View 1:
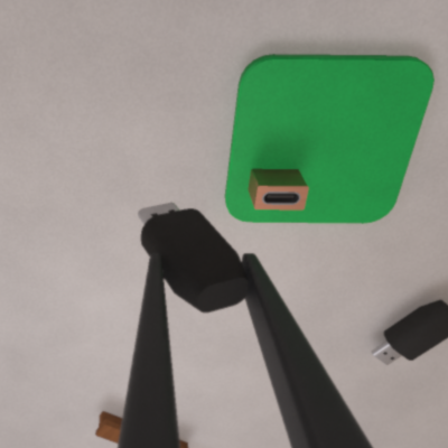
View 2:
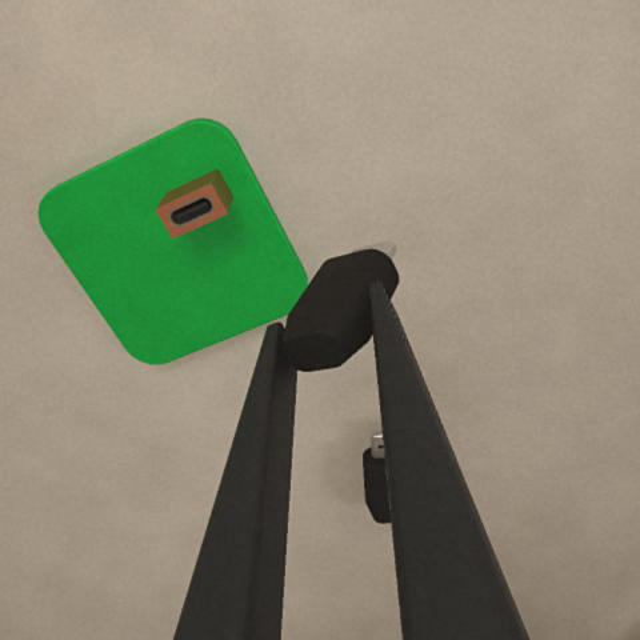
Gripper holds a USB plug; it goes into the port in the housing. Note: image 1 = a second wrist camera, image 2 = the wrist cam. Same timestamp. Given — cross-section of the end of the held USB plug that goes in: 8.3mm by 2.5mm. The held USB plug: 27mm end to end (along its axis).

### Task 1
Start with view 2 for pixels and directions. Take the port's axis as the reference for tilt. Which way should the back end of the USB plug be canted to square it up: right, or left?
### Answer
It should be canted right.
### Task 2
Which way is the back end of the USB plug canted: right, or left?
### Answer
It's canted left.
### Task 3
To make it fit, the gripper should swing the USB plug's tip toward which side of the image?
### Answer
Left
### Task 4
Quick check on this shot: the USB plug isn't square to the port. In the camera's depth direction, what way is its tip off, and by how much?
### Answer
Toward the camera, 13°
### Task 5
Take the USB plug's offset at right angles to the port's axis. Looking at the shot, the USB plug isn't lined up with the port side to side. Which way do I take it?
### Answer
Left
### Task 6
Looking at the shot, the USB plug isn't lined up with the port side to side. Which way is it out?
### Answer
Right
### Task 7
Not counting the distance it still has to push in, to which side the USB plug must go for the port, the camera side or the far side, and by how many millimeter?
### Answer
To the far side, 11.1 mm.
